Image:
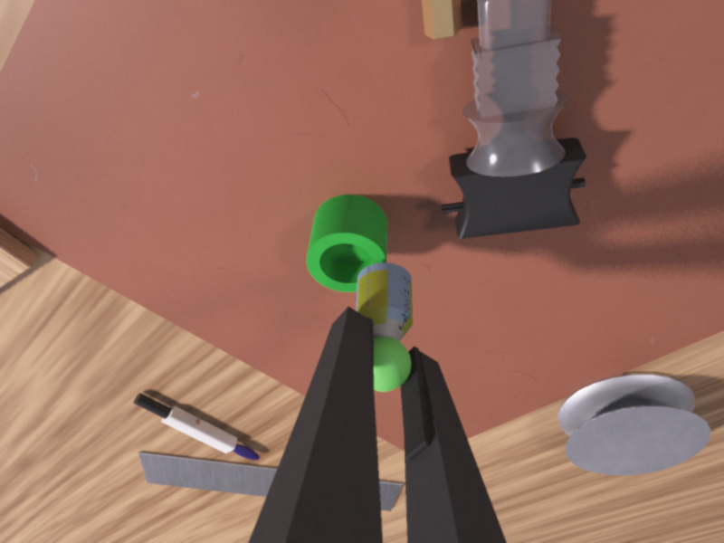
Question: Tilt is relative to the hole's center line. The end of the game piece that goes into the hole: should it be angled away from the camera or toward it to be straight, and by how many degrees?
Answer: Away from the camera, 9°
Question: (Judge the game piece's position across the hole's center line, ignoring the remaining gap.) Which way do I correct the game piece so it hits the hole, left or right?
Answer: left
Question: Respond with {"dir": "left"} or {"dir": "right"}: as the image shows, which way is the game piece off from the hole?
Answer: {"dir": "right"}
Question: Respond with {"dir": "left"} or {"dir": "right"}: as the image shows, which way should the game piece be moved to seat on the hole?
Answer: {"dir": "left"}
